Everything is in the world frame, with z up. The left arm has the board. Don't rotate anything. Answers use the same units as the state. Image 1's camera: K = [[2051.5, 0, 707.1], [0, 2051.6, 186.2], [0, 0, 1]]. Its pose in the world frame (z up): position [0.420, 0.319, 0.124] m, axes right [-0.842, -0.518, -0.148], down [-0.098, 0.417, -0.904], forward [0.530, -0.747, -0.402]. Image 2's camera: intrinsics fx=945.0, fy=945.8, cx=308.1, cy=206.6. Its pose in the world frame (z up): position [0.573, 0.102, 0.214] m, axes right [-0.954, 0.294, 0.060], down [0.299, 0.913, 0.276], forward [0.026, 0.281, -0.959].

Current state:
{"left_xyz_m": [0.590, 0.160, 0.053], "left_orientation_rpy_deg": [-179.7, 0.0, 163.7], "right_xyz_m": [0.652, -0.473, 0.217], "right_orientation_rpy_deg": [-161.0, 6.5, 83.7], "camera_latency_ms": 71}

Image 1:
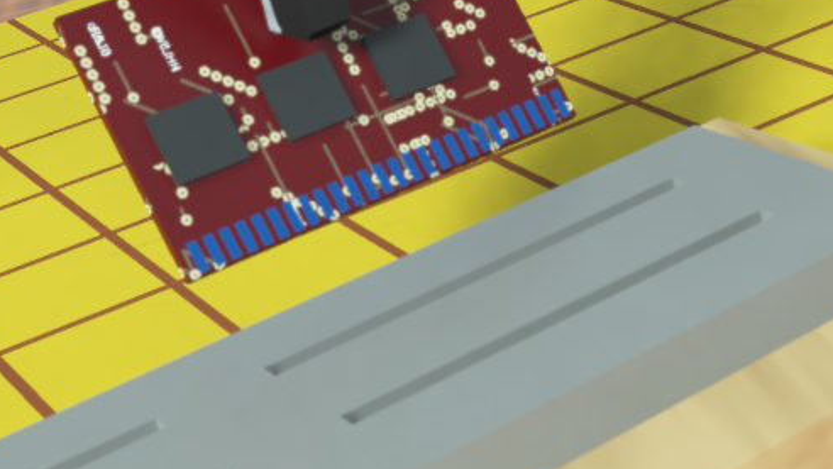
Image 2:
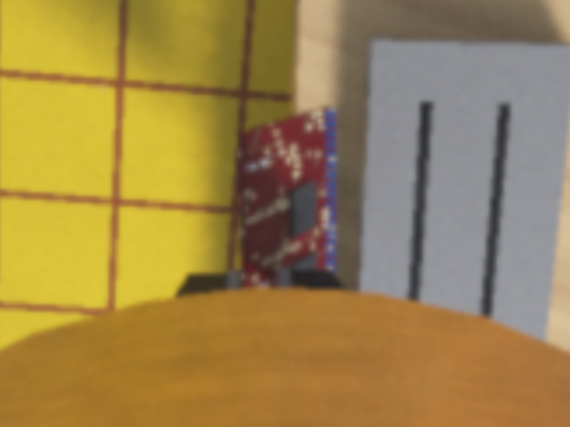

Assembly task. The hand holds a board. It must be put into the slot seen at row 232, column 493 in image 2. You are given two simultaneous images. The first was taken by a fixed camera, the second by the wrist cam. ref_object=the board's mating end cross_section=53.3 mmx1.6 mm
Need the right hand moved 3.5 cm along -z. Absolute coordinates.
[0.652, -0.473, 0.182]

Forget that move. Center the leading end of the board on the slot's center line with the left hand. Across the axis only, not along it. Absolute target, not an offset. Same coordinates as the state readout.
[0.558, 0.171, 0.053]
